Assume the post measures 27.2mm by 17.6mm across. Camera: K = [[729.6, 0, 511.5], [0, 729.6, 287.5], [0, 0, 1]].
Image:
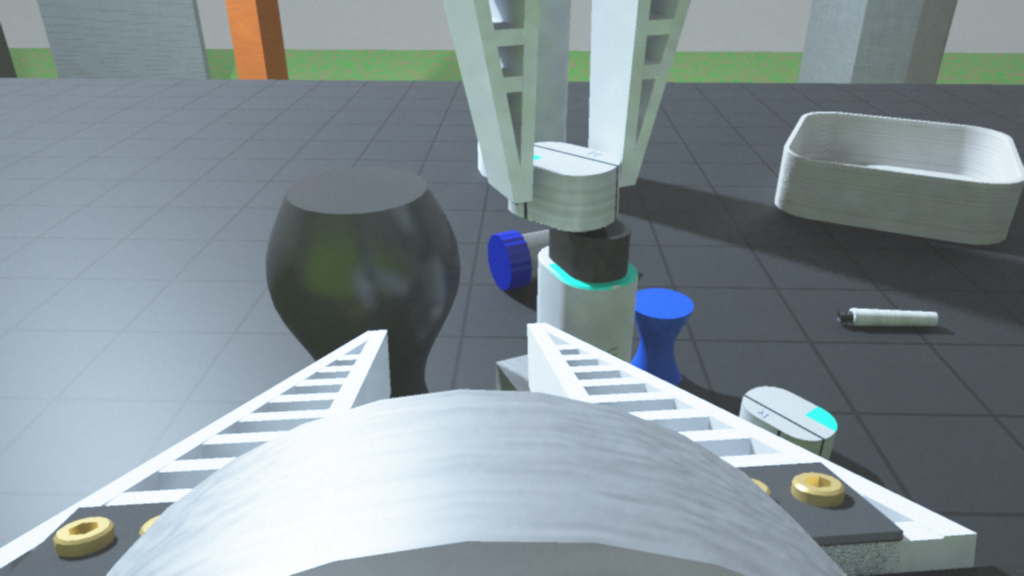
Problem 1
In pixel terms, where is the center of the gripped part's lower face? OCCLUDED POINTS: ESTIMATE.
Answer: [562, 211]
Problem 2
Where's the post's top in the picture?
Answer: [589, 221]
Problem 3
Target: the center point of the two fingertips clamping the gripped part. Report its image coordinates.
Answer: [561, 183]
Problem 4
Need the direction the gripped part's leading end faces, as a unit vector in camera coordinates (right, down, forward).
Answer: [0.03, 0.88, 0.47]
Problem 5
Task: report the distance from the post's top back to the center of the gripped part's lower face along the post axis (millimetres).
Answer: 8 mm
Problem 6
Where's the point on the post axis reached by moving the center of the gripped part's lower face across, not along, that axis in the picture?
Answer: [590, 194]
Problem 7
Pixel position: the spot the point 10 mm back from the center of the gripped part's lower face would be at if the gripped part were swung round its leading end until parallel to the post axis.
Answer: [563, 174]
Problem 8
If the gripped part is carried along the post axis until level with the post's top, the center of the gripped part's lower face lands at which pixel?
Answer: [561, 239]
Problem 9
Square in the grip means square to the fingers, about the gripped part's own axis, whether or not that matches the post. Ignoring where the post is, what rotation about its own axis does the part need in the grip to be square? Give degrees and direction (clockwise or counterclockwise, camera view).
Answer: 22.8° clockwise
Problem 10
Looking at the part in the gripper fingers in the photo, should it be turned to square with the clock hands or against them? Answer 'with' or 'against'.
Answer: with
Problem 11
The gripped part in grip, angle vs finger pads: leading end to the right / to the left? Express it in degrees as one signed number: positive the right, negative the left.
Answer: 1.6
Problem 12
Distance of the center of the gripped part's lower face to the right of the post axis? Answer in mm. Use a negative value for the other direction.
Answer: -7
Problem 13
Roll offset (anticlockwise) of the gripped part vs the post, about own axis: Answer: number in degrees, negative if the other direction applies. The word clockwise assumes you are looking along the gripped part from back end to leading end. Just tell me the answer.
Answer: 22.8
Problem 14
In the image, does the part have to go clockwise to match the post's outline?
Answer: Yes.
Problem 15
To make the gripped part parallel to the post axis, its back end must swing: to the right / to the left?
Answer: right
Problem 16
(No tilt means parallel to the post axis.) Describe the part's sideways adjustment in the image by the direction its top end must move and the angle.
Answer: Right, 1.5°
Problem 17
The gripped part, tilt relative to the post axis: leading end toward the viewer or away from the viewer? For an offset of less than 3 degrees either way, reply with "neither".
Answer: neither
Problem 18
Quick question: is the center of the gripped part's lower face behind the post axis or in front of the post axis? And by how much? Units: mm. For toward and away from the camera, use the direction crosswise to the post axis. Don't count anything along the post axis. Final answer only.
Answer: in front, 13 mm
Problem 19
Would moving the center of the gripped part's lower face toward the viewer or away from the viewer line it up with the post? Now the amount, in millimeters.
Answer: away, 13 mm
